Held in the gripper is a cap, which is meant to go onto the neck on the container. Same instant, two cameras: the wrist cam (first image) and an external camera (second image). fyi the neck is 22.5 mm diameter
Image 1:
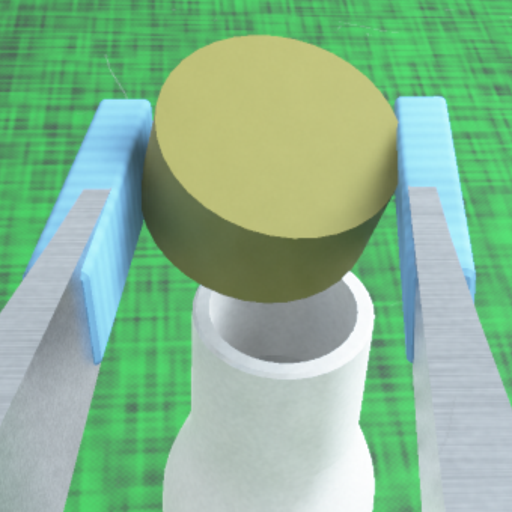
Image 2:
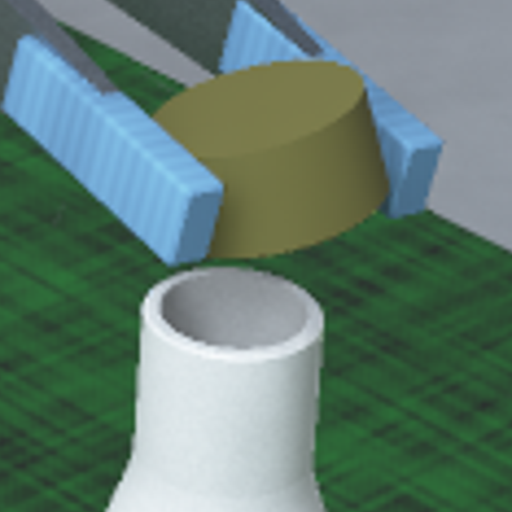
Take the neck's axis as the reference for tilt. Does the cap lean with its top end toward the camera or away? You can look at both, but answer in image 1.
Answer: toward
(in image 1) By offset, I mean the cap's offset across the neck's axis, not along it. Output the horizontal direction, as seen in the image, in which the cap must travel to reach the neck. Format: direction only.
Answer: right
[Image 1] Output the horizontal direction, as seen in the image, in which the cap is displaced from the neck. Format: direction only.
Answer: left
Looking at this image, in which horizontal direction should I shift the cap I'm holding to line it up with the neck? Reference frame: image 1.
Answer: To the right.
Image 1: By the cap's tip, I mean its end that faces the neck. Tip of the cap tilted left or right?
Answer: Left
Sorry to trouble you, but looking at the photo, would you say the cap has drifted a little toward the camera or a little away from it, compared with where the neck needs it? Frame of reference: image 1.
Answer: away
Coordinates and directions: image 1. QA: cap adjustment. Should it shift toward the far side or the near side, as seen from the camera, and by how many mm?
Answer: Near side, 2.8 mm
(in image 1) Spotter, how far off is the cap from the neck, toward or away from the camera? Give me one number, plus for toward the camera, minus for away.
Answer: -2.8 mm
